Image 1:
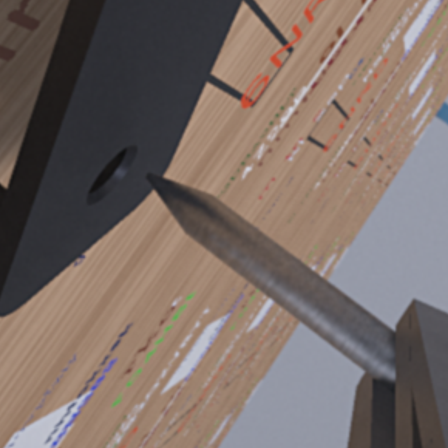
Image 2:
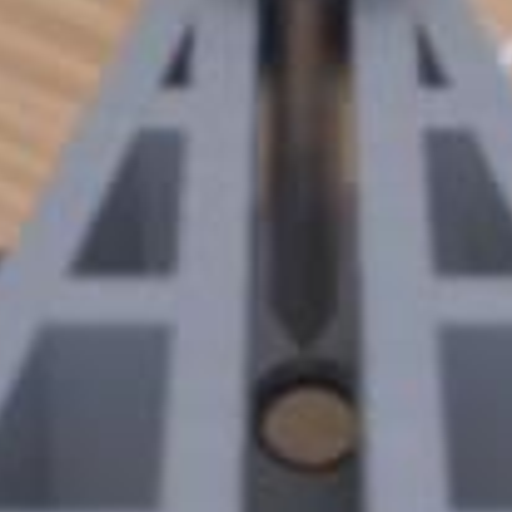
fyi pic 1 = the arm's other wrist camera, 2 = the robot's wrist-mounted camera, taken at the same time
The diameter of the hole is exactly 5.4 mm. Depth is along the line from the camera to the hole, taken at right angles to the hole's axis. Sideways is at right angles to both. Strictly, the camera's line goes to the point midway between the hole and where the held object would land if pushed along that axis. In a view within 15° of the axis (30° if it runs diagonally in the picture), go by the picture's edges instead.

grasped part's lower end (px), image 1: [147, 174]
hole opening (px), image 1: [112, 174]
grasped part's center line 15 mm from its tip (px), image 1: [268, 266]
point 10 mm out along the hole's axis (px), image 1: [189, 239]
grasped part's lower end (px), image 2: [304, 348]
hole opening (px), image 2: [310, 413]
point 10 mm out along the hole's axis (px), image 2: [311, 337]
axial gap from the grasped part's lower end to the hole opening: 2 mm
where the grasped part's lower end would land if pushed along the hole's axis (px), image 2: [304, 364]
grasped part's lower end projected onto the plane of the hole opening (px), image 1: [131, 161]
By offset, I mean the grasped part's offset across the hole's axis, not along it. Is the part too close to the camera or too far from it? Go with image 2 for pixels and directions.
Too far
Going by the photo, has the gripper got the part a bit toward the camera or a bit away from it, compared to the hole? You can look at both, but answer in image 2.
A bit away from the camera, 3 mm.
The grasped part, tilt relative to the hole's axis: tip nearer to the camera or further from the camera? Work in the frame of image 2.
nearer
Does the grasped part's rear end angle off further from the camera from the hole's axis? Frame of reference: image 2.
yes
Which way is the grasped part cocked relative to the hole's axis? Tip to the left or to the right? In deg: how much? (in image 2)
0 degrees
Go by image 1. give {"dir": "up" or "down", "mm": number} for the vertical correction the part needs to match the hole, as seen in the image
{"dir": "down", "mm": 2}
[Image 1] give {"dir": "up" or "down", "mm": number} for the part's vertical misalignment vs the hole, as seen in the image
{"dir": "up", "mm": 2}
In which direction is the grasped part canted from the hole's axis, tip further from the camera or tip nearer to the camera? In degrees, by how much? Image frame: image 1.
3 degrees nearer
